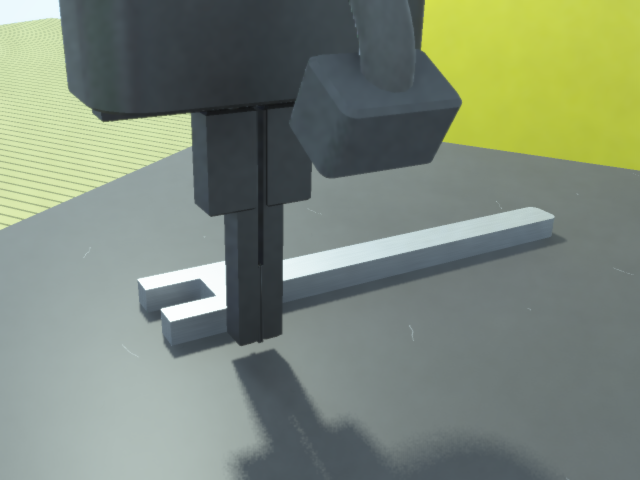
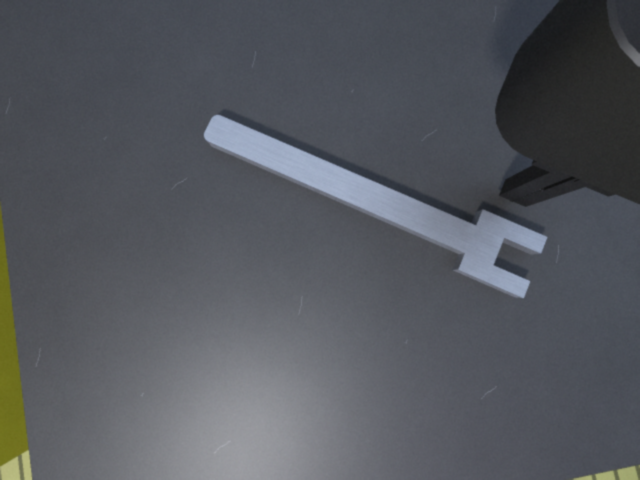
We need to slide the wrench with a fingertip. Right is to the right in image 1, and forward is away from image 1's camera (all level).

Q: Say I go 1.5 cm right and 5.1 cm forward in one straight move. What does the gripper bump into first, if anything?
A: The wrench
